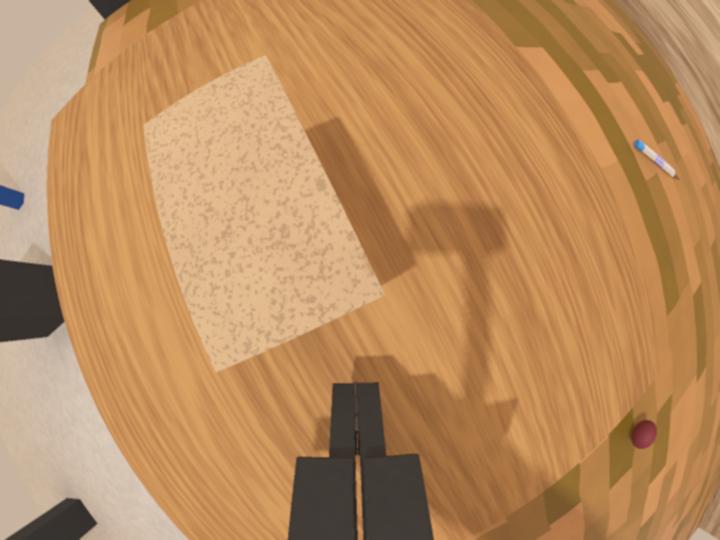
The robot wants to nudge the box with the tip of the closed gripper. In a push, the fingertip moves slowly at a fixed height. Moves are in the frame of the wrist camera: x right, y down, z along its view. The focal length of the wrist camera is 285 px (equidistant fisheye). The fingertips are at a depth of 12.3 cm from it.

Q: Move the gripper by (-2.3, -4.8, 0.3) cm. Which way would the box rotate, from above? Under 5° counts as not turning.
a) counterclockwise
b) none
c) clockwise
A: b
